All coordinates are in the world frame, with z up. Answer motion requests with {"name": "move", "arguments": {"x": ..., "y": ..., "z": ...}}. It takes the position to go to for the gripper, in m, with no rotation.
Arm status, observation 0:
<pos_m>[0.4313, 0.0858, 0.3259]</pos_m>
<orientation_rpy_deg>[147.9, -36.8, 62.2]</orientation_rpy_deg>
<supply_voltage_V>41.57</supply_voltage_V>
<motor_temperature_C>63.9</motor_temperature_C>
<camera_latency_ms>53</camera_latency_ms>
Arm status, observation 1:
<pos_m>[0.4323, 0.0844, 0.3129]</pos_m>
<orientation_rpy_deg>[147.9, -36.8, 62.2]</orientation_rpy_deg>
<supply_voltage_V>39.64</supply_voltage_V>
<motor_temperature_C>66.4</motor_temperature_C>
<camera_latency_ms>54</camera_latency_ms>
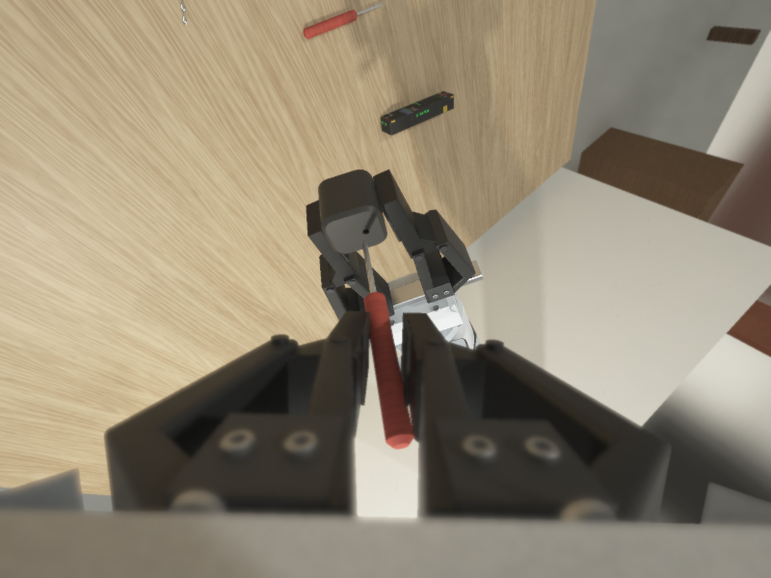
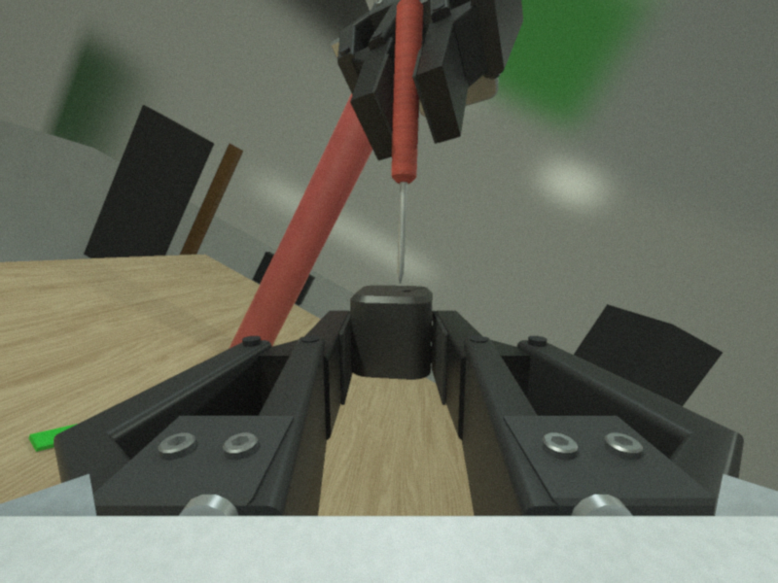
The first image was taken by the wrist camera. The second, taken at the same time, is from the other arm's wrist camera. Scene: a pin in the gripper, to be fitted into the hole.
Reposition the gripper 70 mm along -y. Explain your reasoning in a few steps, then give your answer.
Now at [0.4323, 0.0844, 0.3129]
Move by [0.0000, -0.0700, 0.0000]
x: 0.4323 + 0.0000 = 0.4323
y: 0.0844 - 0.0700 = 0.0144
z: 0.3129 + 0.0000 = 0.3129
Final answer: {"name": "move", "arguments": {"x": 0.4323, "y": 0.0144, "z": 0.3129}}
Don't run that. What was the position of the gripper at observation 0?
[0.4313, 0.0858, 0.3259]
